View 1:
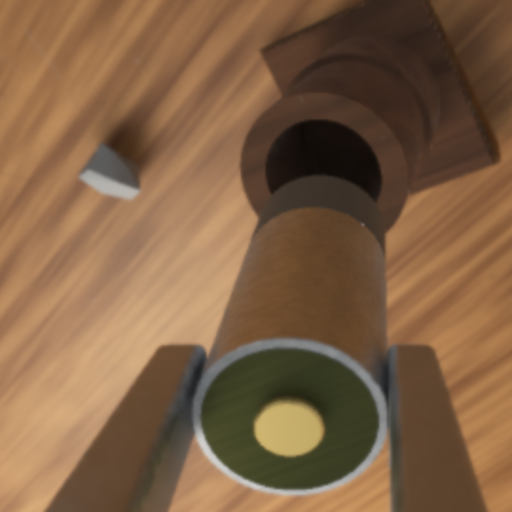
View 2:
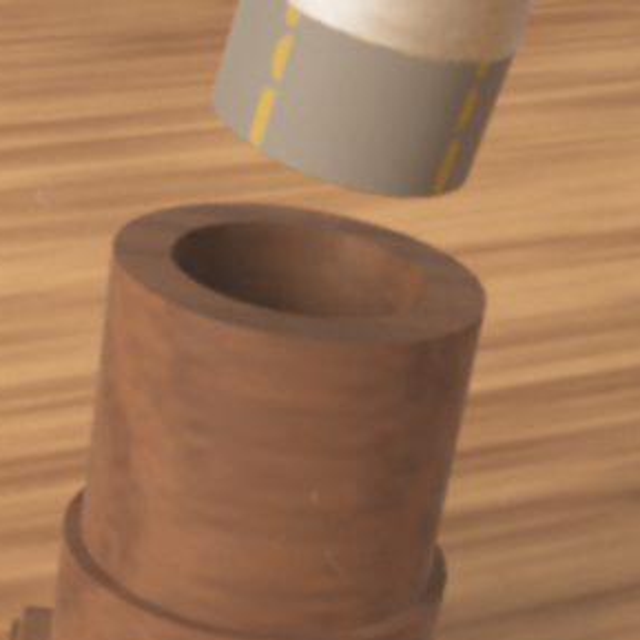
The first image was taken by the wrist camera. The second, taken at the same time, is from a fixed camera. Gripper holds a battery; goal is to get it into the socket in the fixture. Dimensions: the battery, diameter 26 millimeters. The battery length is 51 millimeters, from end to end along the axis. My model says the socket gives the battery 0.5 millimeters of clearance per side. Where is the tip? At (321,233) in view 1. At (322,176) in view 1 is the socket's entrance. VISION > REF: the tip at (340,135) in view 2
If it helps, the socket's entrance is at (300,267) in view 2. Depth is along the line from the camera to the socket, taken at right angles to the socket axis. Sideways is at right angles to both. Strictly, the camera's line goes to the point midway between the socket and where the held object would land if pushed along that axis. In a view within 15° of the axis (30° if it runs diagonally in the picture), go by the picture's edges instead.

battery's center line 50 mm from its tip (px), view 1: (289,422)
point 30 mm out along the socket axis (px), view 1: (281,238)
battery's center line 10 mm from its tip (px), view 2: (372,38)
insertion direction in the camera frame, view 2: [-0.14, 0.87, 0.46]
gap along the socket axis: 16 mm
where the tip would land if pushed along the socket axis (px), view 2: (314,292)
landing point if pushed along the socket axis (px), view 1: (339,200)
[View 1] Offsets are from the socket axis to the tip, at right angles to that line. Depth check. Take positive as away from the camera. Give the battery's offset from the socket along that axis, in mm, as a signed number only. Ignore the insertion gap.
+3
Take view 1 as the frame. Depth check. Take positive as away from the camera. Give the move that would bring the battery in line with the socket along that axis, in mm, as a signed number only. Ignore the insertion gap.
-3
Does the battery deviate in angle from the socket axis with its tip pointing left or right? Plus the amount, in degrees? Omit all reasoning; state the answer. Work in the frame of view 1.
left, 9.6 degrees
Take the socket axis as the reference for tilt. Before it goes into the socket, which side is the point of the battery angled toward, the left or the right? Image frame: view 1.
It's angled toward the left.
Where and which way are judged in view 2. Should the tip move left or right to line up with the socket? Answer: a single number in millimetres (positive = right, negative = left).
-2
